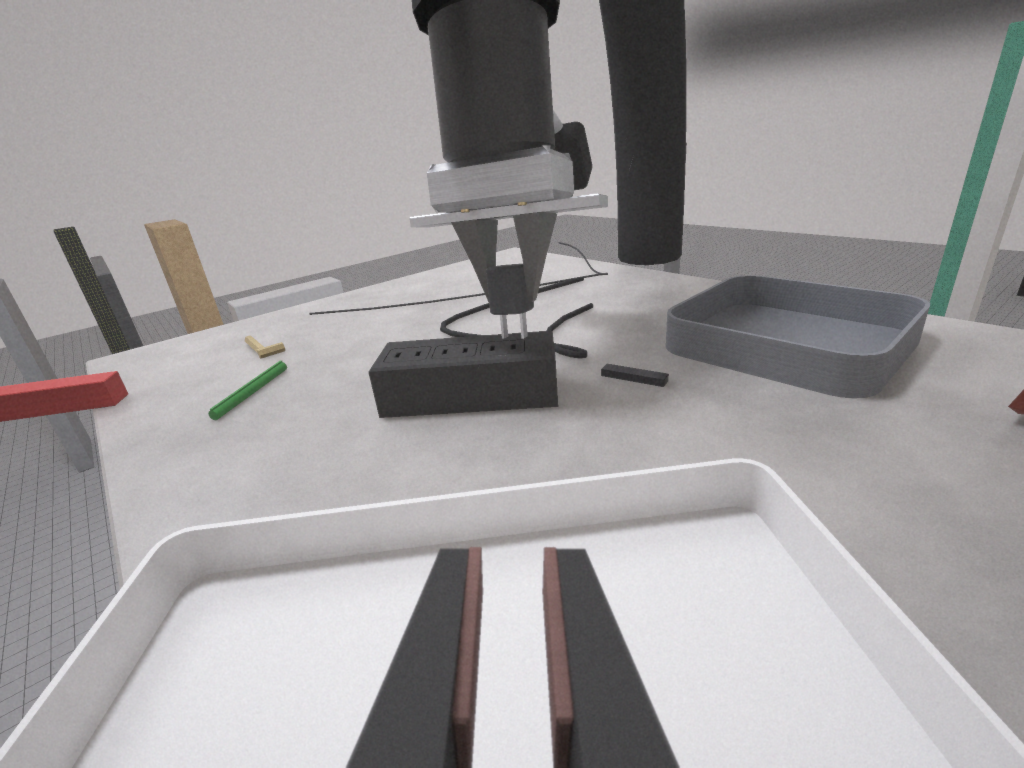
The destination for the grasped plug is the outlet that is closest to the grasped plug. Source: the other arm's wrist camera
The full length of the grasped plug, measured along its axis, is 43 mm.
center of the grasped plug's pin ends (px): [514, 338]
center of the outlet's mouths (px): [502, 347]
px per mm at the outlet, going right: 1.6
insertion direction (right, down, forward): [0.09, 0.89, 0.45]
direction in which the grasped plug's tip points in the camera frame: [0.09, 0.96, 0.26]
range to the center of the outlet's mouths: 31.1 cm
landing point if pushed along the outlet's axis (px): [515, 346]
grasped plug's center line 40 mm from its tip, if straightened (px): [508, 272]
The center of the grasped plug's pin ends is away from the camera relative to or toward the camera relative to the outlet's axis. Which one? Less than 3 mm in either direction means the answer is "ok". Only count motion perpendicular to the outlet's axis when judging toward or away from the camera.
ok
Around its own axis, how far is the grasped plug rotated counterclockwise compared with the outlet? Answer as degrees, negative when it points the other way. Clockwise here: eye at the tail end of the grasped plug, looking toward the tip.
-20
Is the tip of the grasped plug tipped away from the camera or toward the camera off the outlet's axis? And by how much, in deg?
toward, 11°
